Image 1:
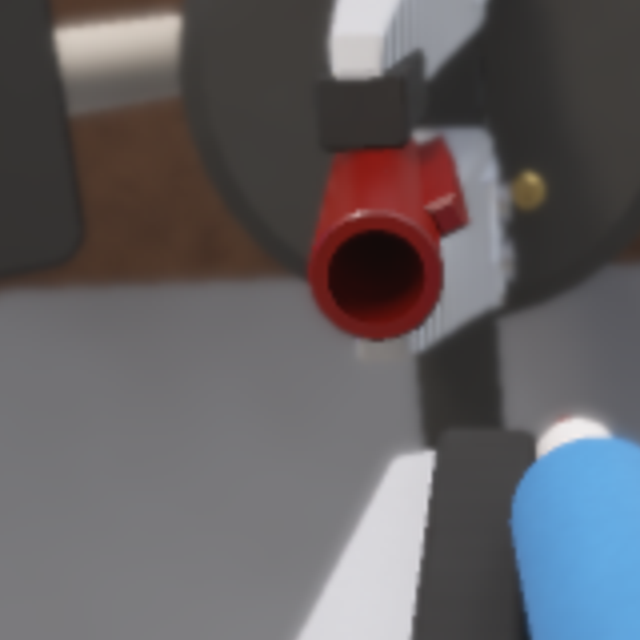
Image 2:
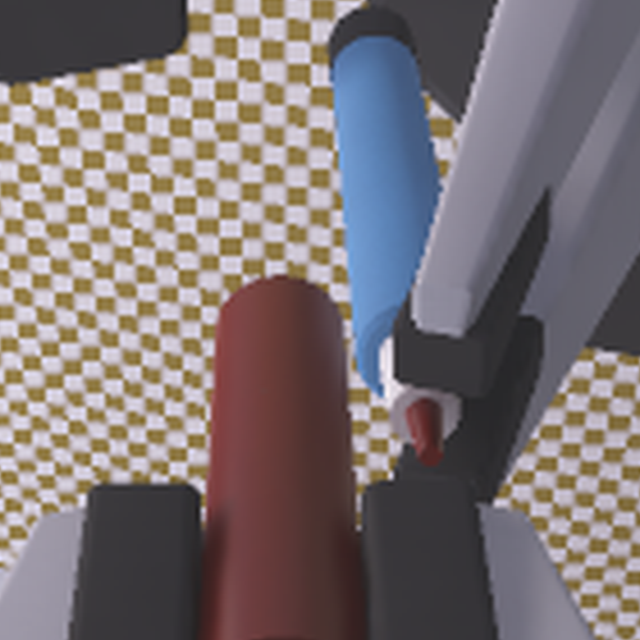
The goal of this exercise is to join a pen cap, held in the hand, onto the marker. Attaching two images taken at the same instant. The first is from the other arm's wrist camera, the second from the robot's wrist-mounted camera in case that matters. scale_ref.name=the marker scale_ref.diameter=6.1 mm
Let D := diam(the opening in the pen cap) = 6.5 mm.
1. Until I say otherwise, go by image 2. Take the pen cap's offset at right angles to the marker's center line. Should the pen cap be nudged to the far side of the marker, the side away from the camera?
Yes

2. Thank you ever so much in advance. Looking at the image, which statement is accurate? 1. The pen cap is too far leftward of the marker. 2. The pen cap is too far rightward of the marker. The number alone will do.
1

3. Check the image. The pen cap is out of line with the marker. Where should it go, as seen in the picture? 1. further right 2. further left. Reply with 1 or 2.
1

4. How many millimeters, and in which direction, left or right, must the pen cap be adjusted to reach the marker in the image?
10.1 mm, right
